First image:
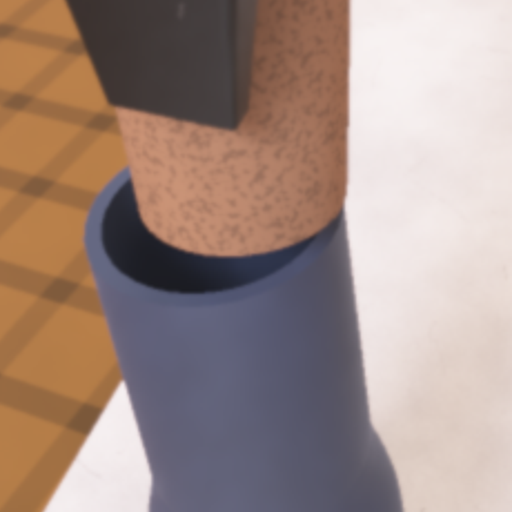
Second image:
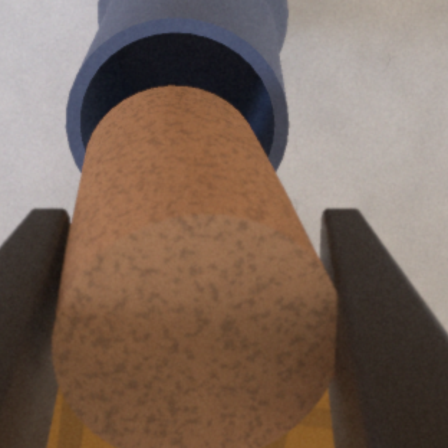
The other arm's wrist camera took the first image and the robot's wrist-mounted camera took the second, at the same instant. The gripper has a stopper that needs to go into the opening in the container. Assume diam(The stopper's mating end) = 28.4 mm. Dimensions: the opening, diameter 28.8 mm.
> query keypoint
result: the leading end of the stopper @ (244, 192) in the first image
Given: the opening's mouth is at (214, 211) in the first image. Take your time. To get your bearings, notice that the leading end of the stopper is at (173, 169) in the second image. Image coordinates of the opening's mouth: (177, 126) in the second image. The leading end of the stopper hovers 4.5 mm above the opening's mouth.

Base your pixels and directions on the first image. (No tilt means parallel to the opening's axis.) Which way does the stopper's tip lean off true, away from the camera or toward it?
Toward
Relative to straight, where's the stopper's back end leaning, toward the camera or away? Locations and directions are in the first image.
It's leaning away from the camera.
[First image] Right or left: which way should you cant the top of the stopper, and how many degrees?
Left, 4 degrees
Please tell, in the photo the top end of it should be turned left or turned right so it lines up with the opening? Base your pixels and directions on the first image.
left
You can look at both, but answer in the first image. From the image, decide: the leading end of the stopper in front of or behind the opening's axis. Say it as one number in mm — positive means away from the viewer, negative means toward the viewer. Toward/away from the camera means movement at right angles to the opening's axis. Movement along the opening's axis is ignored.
-2.8
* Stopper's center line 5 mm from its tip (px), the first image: (240, 158)
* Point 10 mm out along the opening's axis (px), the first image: (202, 150)
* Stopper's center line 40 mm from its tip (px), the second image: (196, 323)
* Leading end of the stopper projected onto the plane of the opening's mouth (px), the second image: (174, 157)
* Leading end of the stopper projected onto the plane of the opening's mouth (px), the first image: (249, 219)
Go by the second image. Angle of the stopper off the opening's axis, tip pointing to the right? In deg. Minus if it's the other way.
-7
